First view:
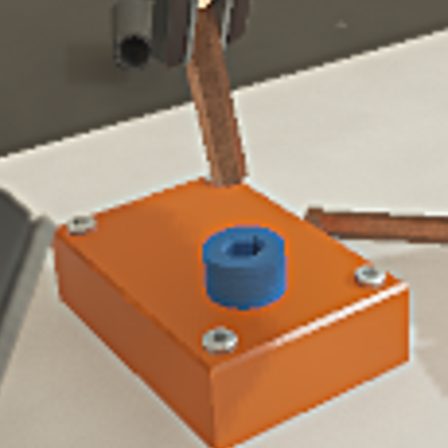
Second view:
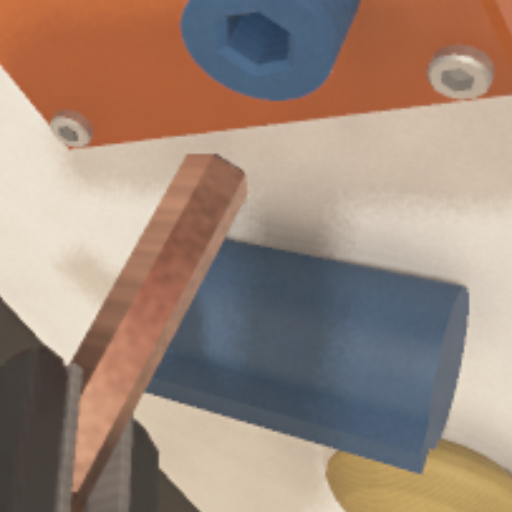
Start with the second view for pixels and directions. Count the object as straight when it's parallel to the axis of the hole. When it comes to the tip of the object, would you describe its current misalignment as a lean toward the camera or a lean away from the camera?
Toward
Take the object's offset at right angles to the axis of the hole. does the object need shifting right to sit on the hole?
no
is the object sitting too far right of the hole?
yes
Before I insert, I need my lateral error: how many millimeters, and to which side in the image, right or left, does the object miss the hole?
2.3 mm, right
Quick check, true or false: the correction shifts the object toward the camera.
True
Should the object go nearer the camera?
Yes
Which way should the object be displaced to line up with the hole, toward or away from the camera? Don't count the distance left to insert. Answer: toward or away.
toward
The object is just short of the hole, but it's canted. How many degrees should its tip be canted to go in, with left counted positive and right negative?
+2°
